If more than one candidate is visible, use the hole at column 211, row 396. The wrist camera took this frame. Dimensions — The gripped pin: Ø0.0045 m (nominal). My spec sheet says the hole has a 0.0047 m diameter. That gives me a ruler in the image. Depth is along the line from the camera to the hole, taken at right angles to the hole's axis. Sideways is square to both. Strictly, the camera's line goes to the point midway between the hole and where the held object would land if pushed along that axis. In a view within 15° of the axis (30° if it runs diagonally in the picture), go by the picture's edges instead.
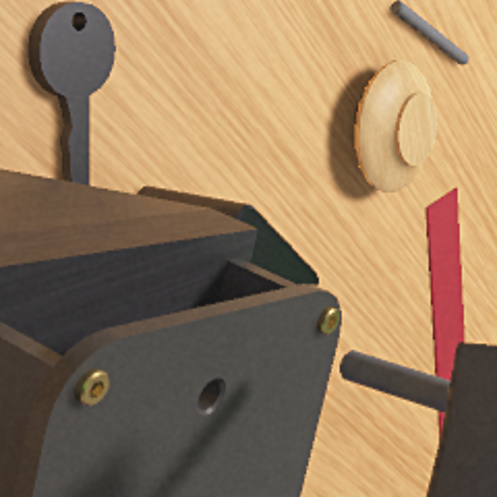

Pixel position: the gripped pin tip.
x=345, y=363

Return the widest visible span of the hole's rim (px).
34 px

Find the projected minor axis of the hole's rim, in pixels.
18 px

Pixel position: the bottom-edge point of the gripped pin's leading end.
x=341, y=373

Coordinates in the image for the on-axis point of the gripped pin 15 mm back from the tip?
x=432, y=391

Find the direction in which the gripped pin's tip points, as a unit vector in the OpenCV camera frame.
[-0.87, -0.17, 0.46]

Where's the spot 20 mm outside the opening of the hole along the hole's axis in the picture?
x=321, y=455

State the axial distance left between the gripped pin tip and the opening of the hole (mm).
11.6 mm

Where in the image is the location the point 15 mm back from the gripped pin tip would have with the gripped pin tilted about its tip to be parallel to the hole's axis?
x=429, y=403

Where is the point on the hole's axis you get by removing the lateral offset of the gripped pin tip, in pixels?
x=273, y=429

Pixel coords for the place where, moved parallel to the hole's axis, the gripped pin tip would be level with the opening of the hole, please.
x=285, y=334

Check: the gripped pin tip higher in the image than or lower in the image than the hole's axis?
Higher

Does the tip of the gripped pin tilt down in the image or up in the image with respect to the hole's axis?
Down

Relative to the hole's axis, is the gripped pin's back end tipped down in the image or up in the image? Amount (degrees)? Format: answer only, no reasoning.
Up, 6 deg

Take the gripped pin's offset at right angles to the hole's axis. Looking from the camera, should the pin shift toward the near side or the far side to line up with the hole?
Near side

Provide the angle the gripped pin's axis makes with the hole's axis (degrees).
7 deg
